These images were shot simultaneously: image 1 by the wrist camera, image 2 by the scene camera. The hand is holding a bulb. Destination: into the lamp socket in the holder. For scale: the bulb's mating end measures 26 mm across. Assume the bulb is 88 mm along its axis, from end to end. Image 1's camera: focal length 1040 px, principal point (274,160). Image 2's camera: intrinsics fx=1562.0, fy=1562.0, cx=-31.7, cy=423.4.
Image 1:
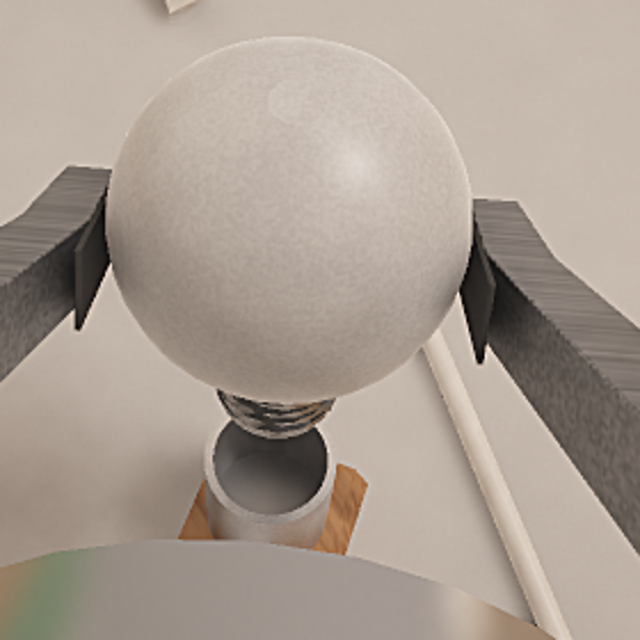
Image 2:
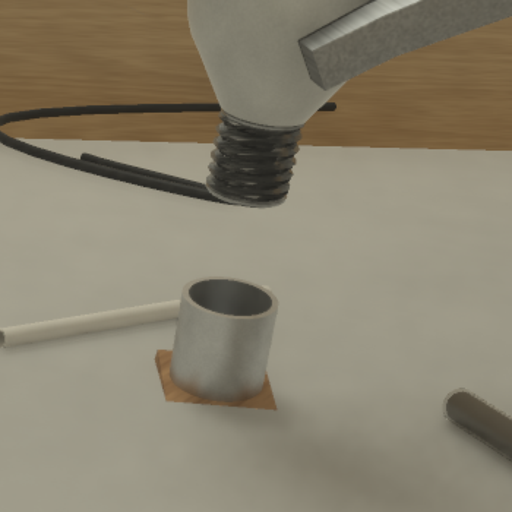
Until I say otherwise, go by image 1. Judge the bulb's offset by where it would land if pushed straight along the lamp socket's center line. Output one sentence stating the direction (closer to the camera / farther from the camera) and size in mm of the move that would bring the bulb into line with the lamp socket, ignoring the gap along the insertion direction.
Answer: Move it 1 mm closer to the camera.
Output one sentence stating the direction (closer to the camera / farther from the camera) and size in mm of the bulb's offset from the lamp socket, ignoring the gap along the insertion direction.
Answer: The bulb is 1 mm farther from the camera.
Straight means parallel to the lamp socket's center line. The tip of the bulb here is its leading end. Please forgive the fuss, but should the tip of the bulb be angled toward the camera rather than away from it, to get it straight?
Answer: Yes
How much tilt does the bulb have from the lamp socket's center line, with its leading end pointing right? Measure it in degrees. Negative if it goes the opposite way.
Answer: 0
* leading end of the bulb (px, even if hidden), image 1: (276,381)
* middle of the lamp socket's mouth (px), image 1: (270,458)
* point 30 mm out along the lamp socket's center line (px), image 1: (275,398)
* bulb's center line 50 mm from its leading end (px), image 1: (286,250)
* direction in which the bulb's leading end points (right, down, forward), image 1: [-0.03, 0.60, 0.80]
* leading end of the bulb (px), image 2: (245,193)
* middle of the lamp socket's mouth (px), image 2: (230,297)
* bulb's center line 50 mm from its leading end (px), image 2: (280,31)
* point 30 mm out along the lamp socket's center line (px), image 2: (245,209)
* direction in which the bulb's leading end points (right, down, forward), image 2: [-0.12, 0.86, 0.49]
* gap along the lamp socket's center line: 35 mm
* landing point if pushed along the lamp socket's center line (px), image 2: (227,297)
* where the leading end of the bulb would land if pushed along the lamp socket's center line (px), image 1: (271,453)
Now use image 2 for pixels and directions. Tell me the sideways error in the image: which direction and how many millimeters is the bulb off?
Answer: Left, 1 mm
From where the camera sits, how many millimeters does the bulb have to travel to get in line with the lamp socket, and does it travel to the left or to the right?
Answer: 1 mm, to the right
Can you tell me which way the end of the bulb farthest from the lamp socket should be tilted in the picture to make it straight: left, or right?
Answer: Left
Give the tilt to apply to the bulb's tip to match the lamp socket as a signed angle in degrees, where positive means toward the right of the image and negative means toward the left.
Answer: +2°
